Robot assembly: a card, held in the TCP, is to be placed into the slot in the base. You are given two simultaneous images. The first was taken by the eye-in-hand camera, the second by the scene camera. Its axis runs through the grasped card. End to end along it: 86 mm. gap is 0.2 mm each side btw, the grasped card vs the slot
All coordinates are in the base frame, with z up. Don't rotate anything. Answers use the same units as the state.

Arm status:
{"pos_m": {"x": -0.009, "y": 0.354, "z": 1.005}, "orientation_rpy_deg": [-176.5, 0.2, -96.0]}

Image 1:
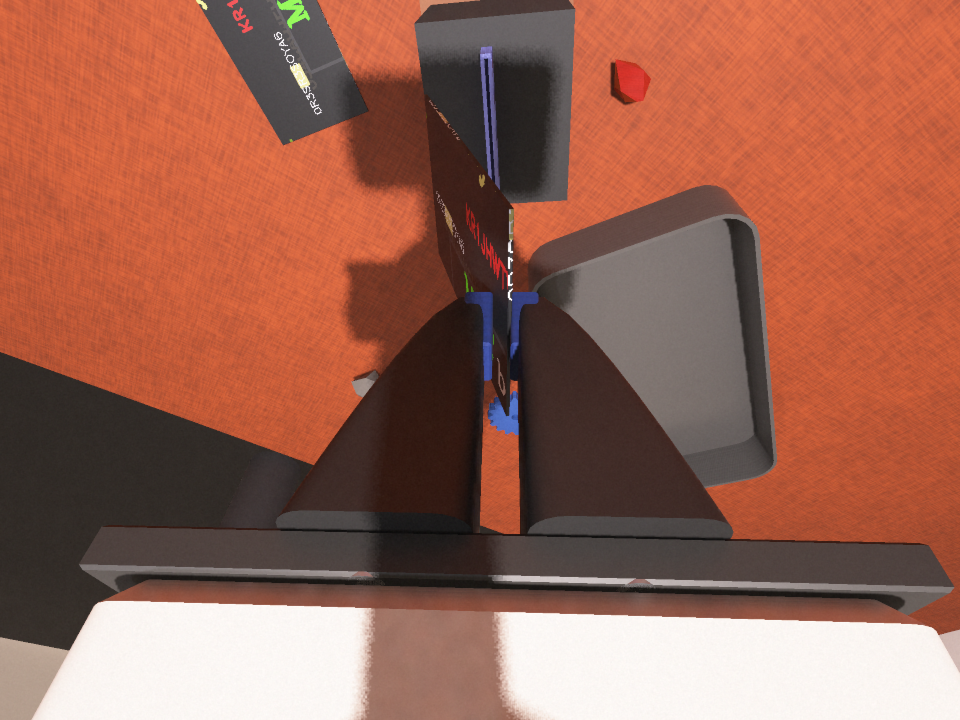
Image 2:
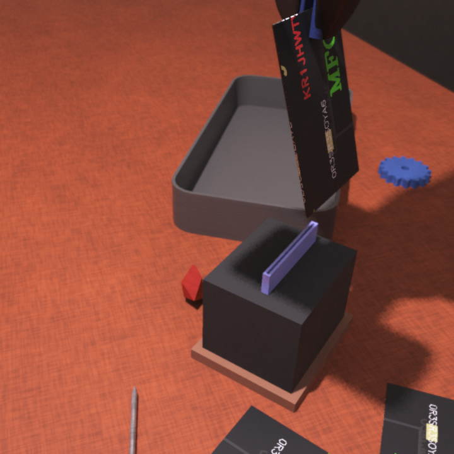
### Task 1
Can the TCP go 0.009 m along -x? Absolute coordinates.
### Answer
{"x": -0.018, "y": 0.354, "z": 1.005}

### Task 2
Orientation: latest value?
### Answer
[-176.5, 0.2, -96.0]
